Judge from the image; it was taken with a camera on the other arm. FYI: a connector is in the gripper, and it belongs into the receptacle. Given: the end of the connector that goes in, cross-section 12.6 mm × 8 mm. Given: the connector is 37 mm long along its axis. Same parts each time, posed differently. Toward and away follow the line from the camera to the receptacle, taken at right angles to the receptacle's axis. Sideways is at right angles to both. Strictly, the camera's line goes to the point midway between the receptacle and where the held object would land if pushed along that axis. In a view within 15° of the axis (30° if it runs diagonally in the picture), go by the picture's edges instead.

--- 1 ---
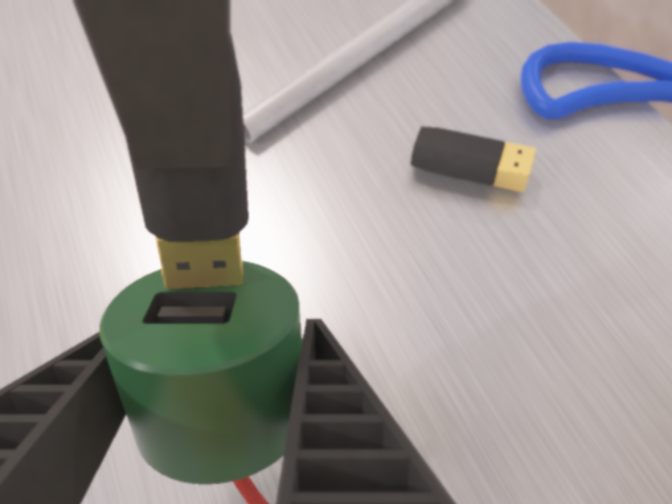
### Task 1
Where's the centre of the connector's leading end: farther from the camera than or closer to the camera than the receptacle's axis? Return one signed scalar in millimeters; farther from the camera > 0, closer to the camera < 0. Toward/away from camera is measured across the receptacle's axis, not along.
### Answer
8.2
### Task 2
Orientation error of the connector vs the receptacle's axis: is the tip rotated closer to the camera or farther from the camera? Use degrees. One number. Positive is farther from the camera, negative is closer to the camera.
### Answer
7
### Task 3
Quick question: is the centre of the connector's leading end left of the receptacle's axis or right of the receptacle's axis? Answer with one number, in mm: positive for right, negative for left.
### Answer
3.2

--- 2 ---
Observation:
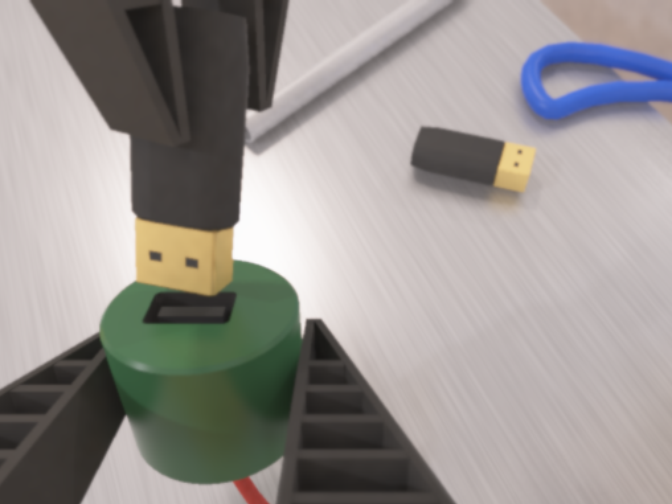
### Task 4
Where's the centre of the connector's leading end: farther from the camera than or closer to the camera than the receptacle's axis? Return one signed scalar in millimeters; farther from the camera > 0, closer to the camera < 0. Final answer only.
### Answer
1.8
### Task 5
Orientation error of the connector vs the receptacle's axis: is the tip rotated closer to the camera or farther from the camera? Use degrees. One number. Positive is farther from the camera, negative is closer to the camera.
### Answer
-10
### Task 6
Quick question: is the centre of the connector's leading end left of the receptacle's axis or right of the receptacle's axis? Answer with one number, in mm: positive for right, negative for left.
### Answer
-0.1

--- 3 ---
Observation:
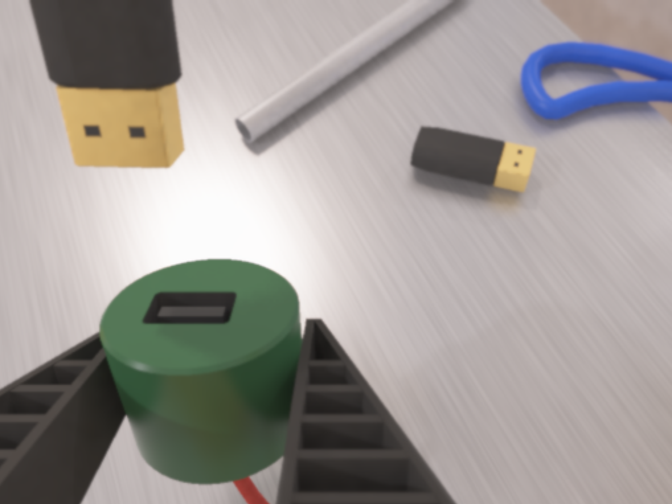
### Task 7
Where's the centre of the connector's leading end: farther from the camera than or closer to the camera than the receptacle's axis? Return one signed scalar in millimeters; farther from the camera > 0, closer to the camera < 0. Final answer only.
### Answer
3.8
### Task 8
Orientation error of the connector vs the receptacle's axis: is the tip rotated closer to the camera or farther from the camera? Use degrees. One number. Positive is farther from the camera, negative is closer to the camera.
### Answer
-2
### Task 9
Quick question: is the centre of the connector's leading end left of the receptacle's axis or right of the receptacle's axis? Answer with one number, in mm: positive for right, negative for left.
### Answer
-3.5

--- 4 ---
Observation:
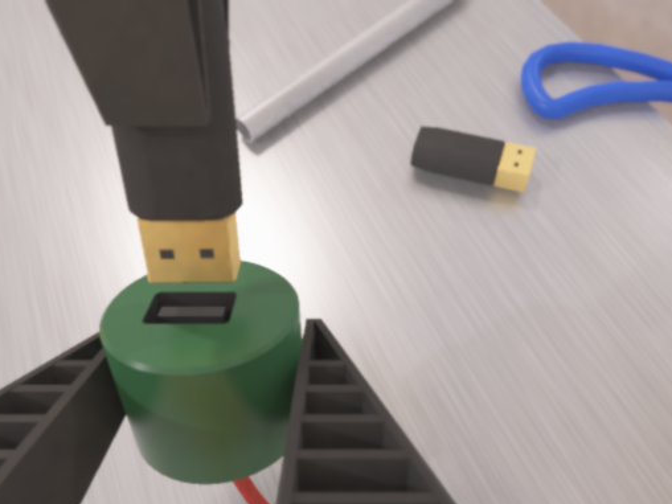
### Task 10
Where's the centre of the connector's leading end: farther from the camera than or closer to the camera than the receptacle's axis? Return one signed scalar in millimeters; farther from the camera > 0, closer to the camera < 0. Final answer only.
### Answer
0.3
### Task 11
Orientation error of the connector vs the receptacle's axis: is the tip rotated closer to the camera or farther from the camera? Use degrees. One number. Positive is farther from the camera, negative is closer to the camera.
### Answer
-5
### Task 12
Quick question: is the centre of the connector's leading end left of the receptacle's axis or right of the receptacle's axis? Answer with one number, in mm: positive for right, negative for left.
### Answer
1.9

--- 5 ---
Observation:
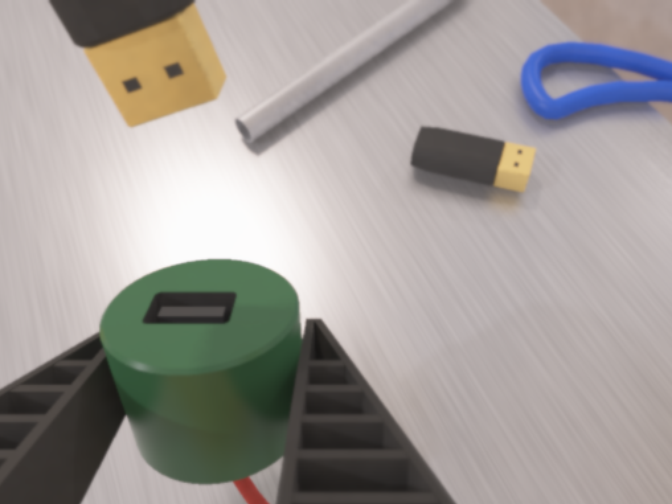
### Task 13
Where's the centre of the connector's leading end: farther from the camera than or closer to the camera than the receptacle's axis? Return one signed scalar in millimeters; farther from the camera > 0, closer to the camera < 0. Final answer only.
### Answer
2.3
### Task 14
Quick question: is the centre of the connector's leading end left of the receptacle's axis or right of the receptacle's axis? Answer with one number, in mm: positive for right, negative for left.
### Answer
3.6

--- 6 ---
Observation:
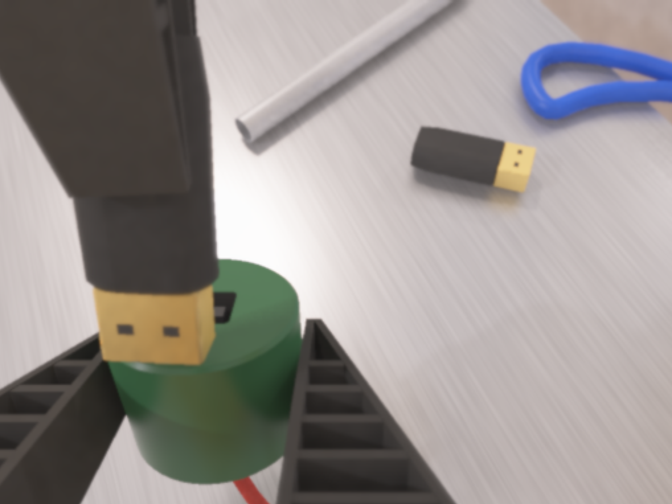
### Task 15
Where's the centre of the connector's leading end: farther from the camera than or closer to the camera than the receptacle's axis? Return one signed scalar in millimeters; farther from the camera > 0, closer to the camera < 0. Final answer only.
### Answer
-13.1
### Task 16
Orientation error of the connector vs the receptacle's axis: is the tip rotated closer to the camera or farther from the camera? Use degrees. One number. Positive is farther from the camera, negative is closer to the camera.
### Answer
-9
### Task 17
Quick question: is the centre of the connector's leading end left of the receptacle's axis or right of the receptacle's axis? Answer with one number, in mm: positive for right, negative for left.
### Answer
-5.2

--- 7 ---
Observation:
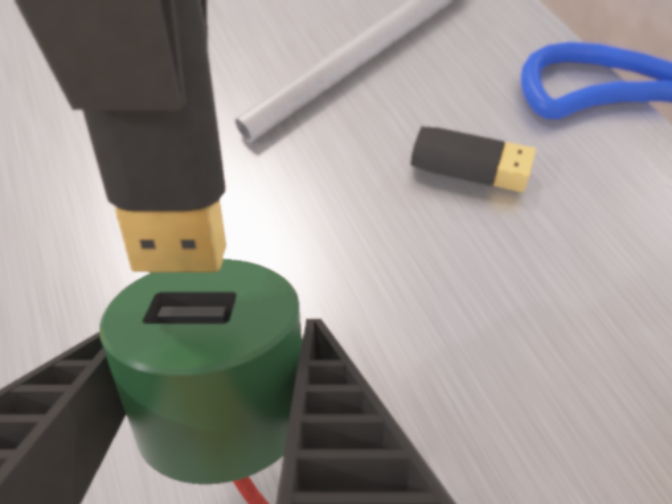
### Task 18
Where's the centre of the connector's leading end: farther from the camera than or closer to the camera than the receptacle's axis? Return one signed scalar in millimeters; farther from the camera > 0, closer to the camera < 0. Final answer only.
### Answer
0.0
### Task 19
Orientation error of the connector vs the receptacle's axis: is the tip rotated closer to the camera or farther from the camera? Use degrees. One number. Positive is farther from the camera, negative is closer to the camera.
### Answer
0
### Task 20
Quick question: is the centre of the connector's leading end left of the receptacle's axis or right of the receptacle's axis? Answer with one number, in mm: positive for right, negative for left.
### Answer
0.0

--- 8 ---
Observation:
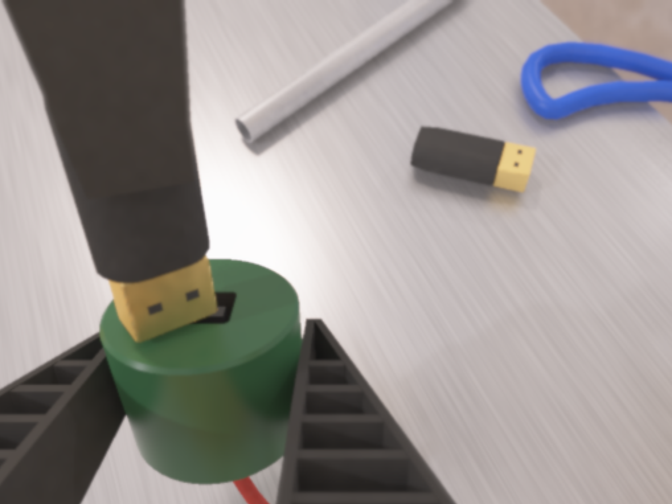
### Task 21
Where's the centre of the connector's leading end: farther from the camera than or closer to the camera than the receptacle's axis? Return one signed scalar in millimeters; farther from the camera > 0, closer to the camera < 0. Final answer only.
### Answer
-2.3
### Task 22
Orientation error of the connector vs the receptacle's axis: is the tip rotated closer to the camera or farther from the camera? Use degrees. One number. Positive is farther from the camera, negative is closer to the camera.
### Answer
0
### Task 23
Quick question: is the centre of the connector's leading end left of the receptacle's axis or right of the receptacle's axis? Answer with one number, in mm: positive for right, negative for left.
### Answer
-3.4
